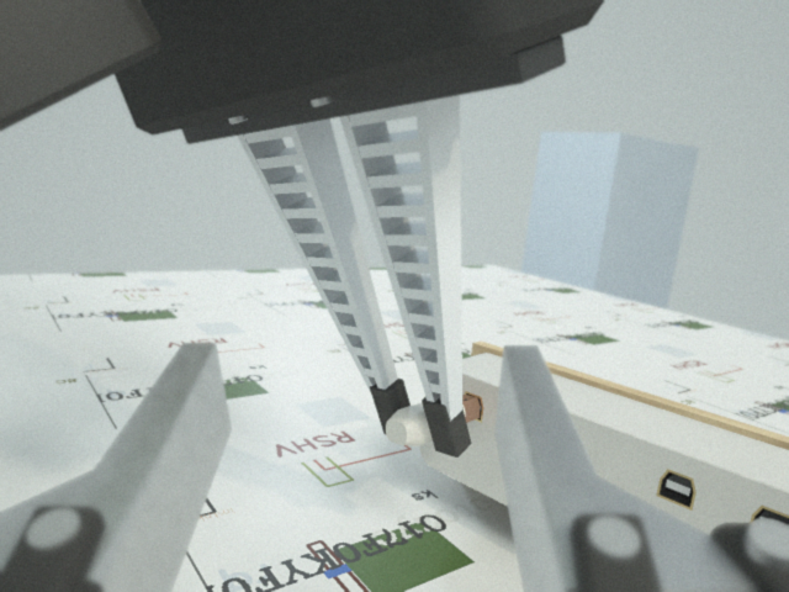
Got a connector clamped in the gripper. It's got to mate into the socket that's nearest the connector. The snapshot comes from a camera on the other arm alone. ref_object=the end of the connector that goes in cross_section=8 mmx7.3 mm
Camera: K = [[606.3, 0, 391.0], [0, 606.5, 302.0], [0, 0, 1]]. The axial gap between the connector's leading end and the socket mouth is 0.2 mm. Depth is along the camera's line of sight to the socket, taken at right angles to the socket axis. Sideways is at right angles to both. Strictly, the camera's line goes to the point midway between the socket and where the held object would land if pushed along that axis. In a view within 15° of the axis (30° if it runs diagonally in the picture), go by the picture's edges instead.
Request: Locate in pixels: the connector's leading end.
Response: (471, 405)

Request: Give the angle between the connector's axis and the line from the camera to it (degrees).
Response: 39

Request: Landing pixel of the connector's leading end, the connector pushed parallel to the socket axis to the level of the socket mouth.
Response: (471, 405)

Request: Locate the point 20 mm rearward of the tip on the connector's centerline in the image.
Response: (436, 417)

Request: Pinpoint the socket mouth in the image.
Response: (472, 406)

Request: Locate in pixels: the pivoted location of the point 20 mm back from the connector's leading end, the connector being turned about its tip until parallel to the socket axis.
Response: (436, 418)

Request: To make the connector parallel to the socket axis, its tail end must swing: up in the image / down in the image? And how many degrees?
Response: 1° down

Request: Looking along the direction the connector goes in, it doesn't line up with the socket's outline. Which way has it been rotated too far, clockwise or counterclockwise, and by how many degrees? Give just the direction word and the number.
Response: counterclockwise 8

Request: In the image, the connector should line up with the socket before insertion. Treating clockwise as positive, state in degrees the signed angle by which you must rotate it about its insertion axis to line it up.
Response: +8°

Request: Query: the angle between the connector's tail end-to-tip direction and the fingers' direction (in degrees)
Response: 68

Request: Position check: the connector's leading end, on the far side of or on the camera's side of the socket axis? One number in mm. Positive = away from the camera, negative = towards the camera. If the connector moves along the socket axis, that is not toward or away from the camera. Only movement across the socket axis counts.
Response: 0.1
